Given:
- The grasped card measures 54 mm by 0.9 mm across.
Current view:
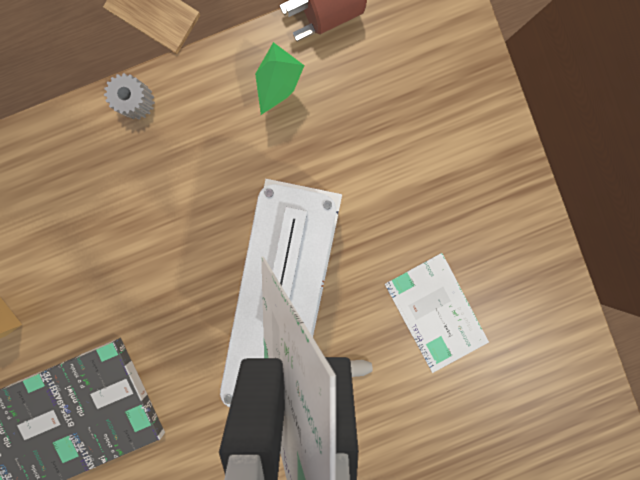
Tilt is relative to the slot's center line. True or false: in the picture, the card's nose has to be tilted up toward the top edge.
False

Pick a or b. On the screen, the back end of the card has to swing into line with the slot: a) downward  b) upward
b

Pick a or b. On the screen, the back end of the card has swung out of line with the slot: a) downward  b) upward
a

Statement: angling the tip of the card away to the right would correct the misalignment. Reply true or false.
true

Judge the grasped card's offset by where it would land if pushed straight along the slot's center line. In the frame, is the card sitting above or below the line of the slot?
Below

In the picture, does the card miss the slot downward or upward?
It misses downward in the picture.

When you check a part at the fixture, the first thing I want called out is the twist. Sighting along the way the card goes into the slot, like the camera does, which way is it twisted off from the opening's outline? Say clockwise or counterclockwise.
counterclockwise

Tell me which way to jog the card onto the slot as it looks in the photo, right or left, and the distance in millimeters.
Right, 4.2 millimeters

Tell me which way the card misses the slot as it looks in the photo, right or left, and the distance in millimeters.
Left, 4.2 millimeters
